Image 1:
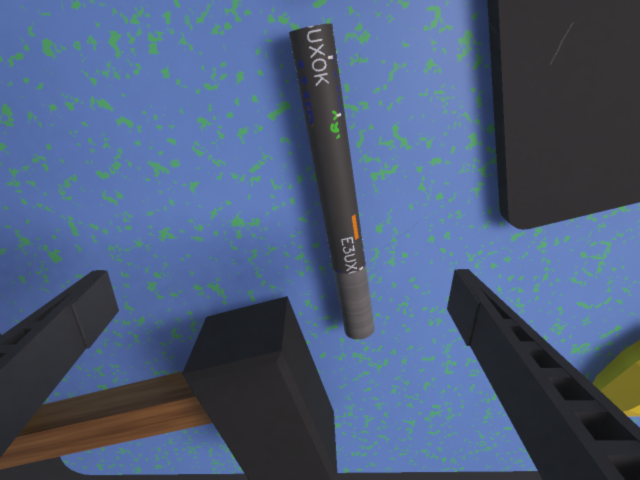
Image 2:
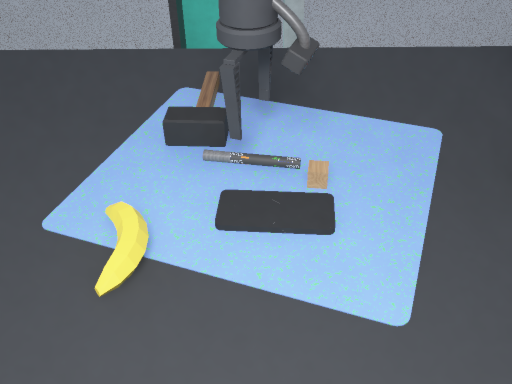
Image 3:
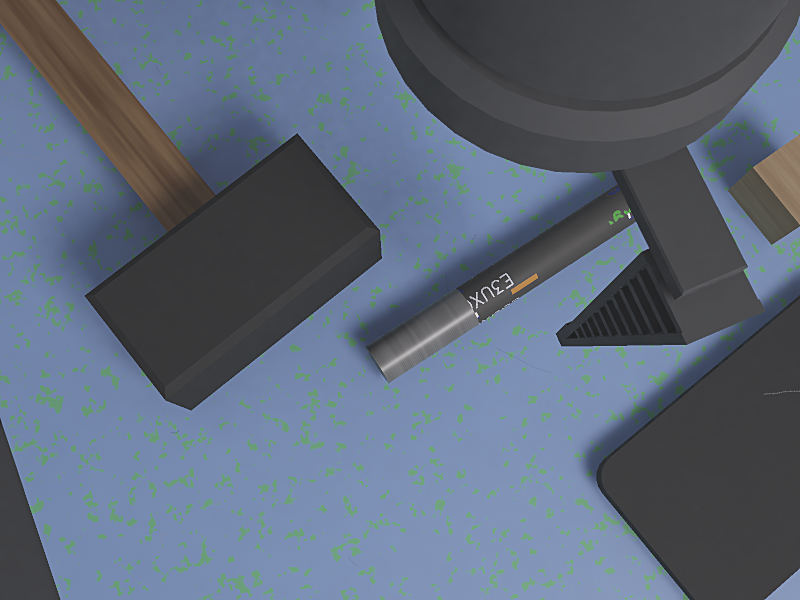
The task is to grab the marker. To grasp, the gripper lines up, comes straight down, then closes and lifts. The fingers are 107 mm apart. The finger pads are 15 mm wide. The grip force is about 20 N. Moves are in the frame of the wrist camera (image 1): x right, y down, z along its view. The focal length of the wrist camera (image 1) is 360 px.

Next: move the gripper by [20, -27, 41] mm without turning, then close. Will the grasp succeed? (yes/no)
no

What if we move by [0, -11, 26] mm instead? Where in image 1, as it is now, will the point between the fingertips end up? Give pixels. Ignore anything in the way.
[289, 252]

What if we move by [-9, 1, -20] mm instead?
[241, 306]

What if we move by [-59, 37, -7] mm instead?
[83, 419]
